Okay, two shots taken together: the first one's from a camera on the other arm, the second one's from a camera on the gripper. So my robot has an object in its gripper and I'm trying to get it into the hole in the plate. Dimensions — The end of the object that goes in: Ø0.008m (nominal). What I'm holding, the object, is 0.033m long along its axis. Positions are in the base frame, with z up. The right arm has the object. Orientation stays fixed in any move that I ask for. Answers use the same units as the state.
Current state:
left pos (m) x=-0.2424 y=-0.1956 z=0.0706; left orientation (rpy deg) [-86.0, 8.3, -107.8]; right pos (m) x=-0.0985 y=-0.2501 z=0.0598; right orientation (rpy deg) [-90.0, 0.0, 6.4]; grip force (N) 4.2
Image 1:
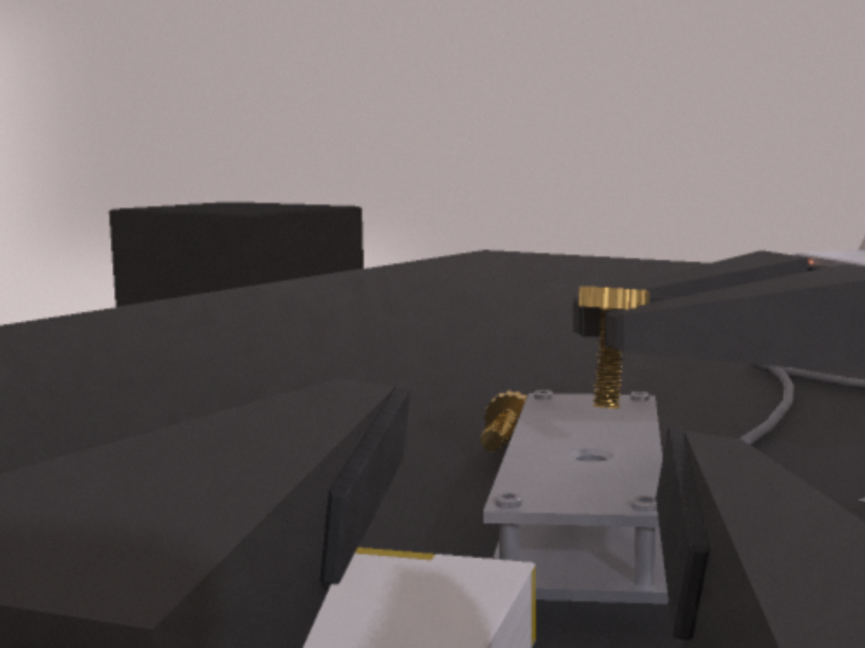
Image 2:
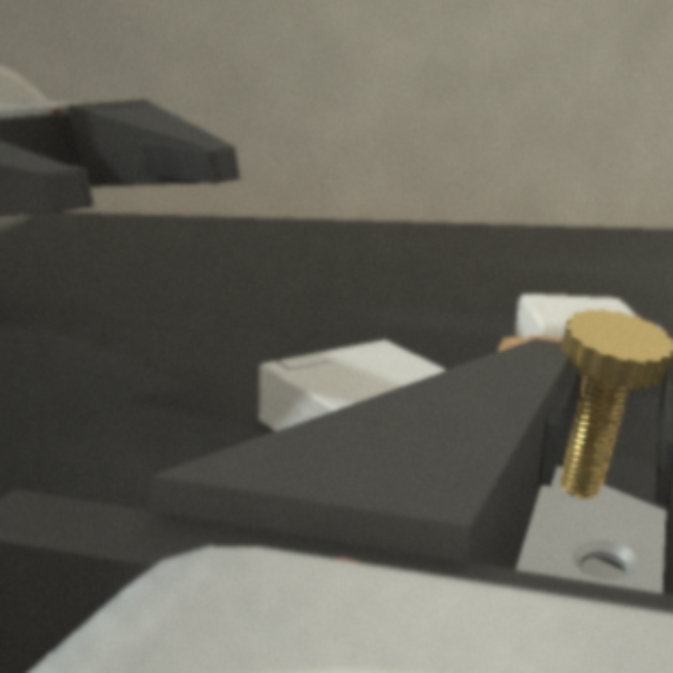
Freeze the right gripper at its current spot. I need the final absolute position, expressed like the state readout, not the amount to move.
x=-0.0985 y=-0.2501 z=0.0598
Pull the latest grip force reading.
4.2 N
